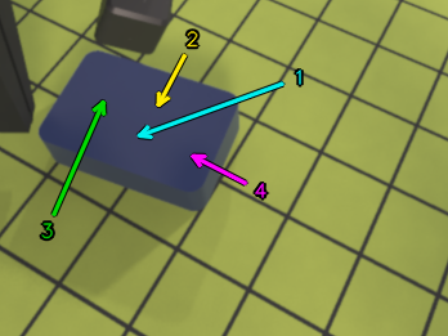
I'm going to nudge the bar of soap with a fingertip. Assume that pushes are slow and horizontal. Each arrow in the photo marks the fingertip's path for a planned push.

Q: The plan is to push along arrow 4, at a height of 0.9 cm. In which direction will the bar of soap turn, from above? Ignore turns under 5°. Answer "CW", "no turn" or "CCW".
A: no turn
